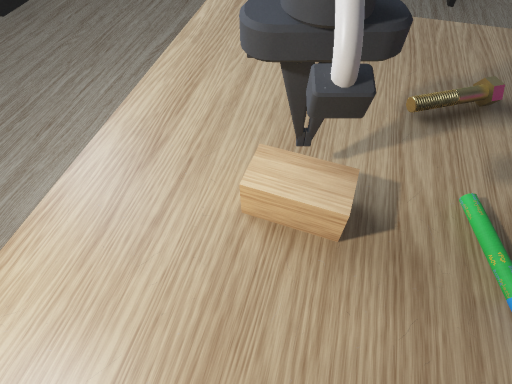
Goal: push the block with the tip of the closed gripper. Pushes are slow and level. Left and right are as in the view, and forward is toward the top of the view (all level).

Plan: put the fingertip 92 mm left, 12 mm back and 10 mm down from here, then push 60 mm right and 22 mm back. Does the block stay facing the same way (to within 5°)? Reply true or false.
true
